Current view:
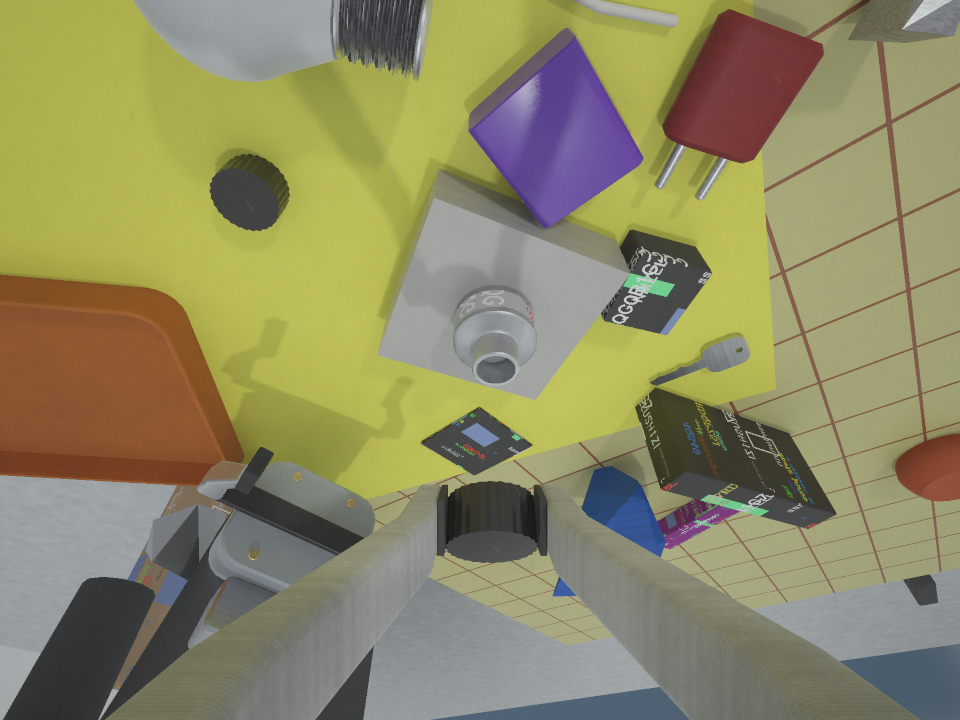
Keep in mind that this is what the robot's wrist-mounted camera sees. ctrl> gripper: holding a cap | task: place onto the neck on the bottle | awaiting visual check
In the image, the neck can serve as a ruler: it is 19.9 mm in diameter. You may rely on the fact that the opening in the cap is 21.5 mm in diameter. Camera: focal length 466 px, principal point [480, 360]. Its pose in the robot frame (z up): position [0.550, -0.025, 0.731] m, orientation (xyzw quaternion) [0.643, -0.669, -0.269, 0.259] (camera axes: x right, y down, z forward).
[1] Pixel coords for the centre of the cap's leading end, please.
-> [490, 500]

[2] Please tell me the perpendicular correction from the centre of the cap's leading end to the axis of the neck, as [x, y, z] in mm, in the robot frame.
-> [-2.2, -3.1, 0.0]

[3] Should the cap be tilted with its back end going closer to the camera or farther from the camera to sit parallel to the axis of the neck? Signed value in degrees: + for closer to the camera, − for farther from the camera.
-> 5

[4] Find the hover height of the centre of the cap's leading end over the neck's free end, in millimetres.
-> 60.4

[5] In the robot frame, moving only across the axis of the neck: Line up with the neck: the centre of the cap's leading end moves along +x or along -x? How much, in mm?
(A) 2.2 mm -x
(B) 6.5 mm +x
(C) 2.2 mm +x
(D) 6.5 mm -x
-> A

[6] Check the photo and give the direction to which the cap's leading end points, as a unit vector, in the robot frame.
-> [0.09, 0.00, -1.00]

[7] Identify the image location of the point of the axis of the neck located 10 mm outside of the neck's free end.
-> [496, 388]

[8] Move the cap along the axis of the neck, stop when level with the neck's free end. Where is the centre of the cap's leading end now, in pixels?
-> [488, 366]

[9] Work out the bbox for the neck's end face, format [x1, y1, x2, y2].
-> [472, 352, 519, 386]

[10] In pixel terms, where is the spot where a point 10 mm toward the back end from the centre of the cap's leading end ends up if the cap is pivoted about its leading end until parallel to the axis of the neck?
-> [491, 530]

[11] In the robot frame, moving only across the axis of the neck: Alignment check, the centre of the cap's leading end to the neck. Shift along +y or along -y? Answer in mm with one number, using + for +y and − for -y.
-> -3.1

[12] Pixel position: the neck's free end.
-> [496, 370]

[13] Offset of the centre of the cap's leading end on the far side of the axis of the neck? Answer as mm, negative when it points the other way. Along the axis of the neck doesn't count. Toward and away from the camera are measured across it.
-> -2.2

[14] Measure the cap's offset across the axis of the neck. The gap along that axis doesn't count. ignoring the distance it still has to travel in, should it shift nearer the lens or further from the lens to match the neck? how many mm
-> further from the lens, 2.2 mm

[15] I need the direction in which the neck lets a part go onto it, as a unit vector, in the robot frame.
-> [0.00, 0.00, -1.00]

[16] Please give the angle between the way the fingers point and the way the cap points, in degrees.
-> 49

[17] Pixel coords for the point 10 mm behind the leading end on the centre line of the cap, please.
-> [491, 532]
